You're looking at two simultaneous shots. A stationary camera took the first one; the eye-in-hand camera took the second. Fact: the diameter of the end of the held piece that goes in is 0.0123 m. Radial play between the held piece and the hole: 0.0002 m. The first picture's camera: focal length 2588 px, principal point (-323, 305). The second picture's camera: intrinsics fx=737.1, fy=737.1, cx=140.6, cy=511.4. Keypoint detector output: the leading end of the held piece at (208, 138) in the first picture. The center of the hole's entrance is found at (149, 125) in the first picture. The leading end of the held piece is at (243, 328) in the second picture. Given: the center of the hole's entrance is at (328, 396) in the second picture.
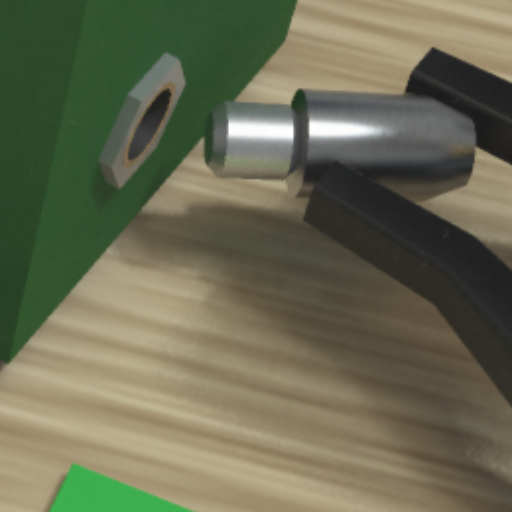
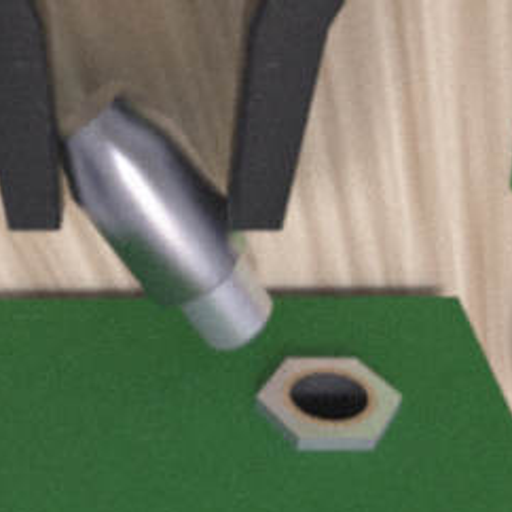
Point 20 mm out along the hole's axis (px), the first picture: (262, 184)
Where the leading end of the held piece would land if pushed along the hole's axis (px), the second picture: (241, 356)
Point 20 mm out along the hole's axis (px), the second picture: (351, 282)
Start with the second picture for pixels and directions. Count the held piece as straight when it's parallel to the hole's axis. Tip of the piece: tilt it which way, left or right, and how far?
33° to the left
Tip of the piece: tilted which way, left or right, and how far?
33° to the right
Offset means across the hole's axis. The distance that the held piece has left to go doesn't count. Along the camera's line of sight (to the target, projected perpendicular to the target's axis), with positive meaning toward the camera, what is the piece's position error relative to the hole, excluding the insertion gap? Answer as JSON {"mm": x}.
{"mm": -8.3}
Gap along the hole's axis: 5.5 mm
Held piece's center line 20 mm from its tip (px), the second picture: (176, 234)
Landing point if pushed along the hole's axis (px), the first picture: (179, 123)
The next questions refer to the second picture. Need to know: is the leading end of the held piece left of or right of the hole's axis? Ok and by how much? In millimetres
14.9 mm left
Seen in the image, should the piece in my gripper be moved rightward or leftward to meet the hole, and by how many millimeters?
Rightward, 14.9 mm
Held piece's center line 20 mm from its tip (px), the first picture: (333, 144)
